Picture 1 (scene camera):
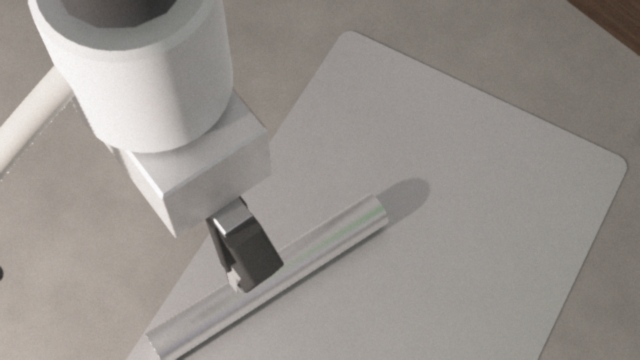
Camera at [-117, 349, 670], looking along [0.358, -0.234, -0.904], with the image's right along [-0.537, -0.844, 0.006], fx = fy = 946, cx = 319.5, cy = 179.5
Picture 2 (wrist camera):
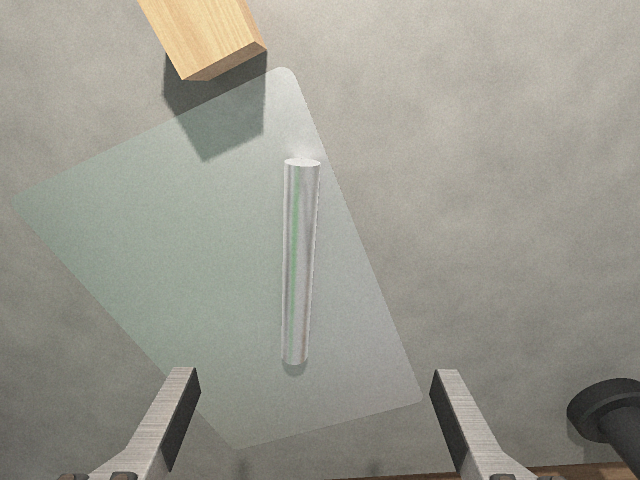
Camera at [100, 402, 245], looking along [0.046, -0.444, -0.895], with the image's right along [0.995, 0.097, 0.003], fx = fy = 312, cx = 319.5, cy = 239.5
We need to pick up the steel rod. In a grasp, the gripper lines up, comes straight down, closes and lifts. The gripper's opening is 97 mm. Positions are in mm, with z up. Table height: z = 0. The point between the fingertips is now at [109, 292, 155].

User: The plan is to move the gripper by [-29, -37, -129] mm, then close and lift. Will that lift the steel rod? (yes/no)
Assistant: no

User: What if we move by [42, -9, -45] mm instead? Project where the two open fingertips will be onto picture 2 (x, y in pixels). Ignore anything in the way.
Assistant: [302, 328] and [474, 329]

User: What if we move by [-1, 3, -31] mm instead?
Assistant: [216, 322] and [410, 324]

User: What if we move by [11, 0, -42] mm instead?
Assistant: [246, 315] and [427, 317]

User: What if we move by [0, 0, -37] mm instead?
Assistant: [223, 319] and [408, 321]

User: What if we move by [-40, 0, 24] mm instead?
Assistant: [56, 431] and [341, 433]

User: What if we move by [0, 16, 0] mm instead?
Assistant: [195, 350] and [442, 353]

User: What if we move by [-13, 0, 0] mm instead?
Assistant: [166, 378] and [400, 379]

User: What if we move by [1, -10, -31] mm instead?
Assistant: [223, 342] and [409, 344]
